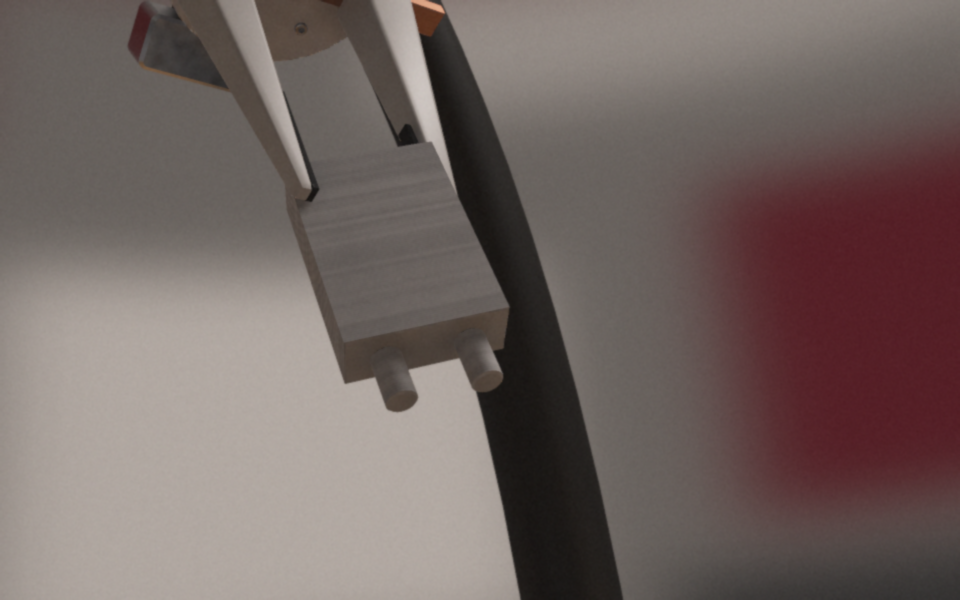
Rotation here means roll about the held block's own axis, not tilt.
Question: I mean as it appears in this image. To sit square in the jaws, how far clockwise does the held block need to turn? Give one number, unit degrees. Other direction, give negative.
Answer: 28
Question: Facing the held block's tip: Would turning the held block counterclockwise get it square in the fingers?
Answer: No
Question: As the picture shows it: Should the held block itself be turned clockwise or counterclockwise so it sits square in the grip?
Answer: Clockwise
